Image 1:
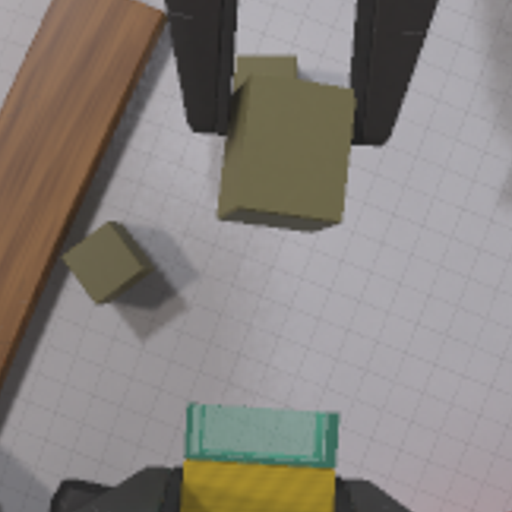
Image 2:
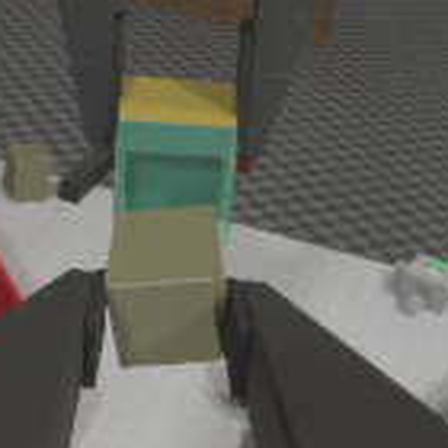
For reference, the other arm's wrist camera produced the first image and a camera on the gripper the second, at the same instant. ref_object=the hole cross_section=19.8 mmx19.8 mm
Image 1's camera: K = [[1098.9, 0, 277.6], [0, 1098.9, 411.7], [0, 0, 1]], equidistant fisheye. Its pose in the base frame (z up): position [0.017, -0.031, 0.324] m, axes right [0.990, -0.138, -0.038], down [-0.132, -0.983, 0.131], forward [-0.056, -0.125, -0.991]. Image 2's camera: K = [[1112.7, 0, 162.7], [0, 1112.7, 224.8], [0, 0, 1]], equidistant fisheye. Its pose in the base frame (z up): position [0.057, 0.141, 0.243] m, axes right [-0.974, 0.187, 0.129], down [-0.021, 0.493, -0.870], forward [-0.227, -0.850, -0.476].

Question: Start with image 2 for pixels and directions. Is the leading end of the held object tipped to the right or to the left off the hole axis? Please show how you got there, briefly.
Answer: Leading end at (172, 247)
20 mm back along its center line: (164, 318)
If it were straight, that would be at (169, 323)
The difference has a component of 5.1 px to the left
At about 6.2 px/mm, that's 5.1 / 6.2 = 0.8 mm
Its back end leans asin(0.8 / 20) = 2° that way, so its leading end points to the right
=> Right
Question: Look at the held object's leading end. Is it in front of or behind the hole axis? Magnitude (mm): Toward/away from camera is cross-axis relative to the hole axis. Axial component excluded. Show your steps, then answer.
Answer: Image 2: leading end at (172, 247), hole at (172, 195)
Image 1: leading end at (276, 221), hole at (262, 408)
Let g be the gap along the axis, d the offset away from image 2's camera, and s the offset to the right in image 2
s ≈ 0.2 mm
In image 2 it looks 9.2 mm out along the axis: 0.57 g + 0.82 d = 9.2
In image 1 it looks 30.3 mm out along the axis: 1.0 g - 0.01 d = 30.3
Solving: g = 30.2 mm, d = -9.8 mm
=> 9.8 mm in front
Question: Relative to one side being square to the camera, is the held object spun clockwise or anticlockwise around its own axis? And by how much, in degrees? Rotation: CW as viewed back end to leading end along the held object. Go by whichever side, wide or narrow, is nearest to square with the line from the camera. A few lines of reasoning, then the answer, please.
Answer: Across its leading end, its midline runs from (124, 251) to (220, 244)
Square to the camera, that would run from (123, 242) to (220, 253)
So it's rolled about 13° anticlockwise
=> 13° anticlockwise
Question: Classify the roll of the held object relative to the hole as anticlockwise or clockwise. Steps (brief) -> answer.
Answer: Across its leading end, its midline runs from (124, 251) to (220, 244)
Matched to the hole, that would run from (123, 243) to (220, 252)
So it's rolled about 12° anticlockwise
=> Anticlockwise
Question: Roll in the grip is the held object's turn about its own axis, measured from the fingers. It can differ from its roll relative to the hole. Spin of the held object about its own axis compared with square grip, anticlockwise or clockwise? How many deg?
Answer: 12° anticlockwise
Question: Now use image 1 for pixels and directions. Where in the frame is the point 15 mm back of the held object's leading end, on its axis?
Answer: (287, 132)
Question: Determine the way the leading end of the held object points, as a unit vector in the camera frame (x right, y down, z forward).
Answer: [-0.11, 0.99, 0.05]
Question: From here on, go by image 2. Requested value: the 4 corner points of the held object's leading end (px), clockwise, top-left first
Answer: (116, 211), (215, 202), (225, 283), (131, 290)
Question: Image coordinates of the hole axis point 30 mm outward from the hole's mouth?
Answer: (169, 290)
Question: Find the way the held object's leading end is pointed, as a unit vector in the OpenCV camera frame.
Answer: [0.07, -0.55, 0.83]
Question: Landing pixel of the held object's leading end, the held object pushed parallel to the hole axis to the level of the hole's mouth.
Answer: (175, 154)
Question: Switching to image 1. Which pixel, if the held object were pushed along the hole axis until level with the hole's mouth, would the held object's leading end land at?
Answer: (264, 408)
